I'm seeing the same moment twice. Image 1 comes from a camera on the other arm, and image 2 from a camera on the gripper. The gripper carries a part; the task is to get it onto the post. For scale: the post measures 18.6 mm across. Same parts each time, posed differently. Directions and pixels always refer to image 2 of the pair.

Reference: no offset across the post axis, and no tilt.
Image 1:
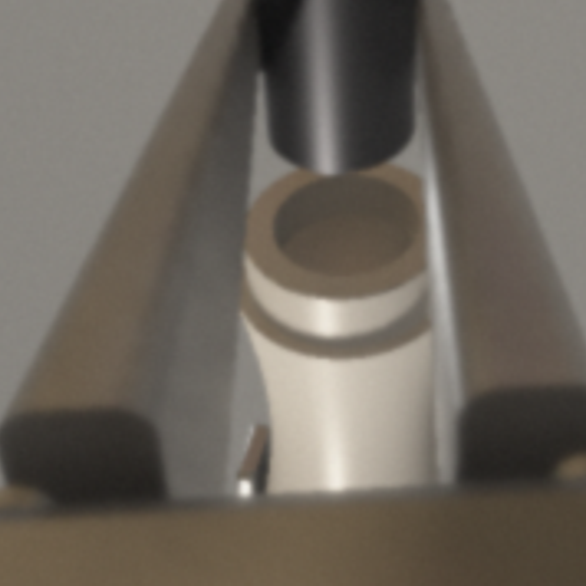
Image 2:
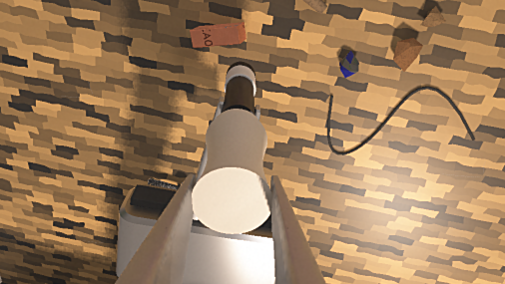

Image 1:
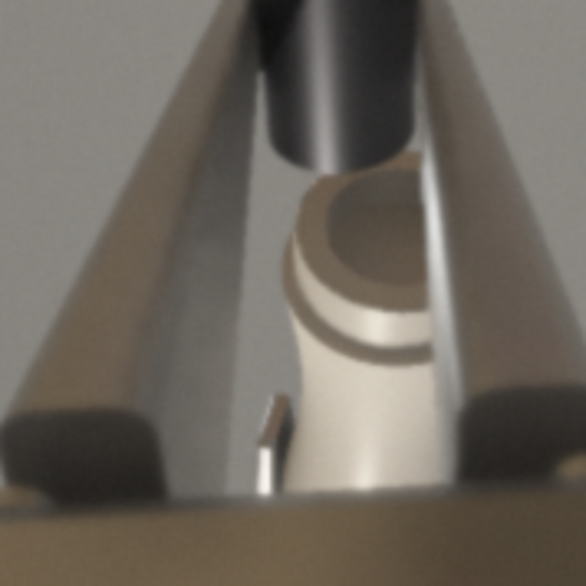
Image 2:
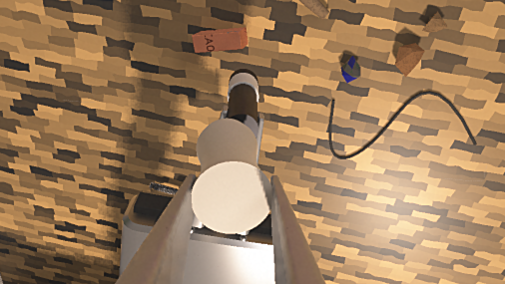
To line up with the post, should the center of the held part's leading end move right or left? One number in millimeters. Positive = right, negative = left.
7

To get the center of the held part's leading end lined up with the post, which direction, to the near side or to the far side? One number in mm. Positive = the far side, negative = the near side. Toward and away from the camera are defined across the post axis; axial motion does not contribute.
-2
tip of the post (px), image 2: [241, 129]
